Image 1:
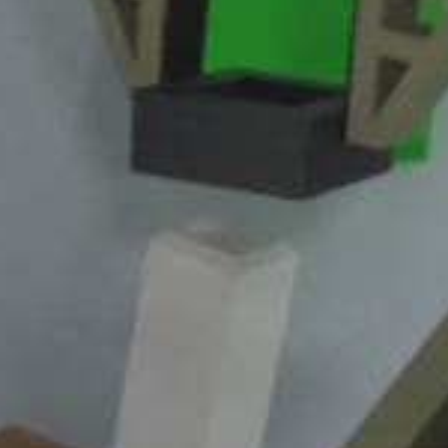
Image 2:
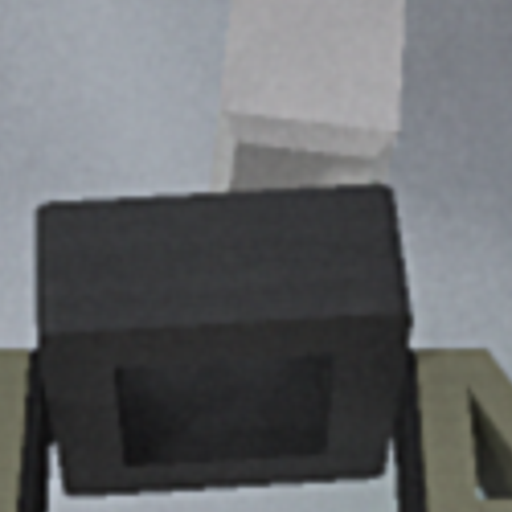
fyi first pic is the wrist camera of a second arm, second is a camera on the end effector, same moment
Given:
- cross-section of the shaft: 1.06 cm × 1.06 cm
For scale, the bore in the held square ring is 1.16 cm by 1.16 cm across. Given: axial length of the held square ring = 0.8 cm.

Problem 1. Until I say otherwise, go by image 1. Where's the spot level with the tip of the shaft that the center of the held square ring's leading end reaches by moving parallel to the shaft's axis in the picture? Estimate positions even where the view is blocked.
[249, 254]
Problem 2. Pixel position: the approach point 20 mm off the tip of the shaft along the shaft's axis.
[260, 53]
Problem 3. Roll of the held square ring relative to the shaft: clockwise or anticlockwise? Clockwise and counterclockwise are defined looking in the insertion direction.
Anticlockwise
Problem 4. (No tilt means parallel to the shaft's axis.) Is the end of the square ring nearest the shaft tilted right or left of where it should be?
right
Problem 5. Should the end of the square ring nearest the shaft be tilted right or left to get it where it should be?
left
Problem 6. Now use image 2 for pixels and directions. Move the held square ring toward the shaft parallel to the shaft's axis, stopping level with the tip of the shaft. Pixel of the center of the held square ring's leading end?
[229, 161]
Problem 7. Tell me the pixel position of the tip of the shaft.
[296, 192]
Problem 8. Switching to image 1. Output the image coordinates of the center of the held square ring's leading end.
[265, 171]
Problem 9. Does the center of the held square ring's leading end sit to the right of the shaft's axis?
Yes
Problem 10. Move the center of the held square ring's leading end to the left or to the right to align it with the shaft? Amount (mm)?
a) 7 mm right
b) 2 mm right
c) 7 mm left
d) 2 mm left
d
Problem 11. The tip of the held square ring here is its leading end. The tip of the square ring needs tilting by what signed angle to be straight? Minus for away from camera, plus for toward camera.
-6°
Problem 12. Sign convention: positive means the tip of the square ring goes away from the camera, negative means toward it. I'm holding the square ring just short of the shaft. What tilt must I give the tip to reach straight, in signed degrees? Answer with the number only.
6
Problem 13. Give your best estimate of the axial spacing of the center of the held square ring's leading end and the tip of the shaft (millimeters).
9
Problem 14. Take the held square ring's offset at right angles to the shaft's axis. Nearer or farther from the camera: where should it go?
farther
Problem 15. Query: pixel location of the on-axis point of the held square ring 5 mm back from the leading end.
[267, 123]
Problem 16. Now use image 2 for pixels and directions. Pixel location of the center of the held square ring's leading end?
[215, 286]
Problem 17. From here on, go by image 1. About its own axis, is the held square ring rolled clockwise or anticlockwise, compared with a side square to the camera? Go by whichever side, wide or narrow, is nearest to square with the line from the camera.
Clockwise
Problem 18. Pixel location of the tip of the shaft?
[227, 236]
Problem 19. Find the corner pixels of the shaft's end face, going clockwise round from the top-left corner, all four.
[168, 231], [217, 215], [284, 241], [236, 257]
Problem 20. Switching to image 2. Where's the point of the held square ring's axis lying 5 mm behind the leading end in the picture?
[221, 362]
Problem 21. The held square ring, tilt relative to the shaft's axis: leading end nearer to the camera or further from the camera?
Nearer
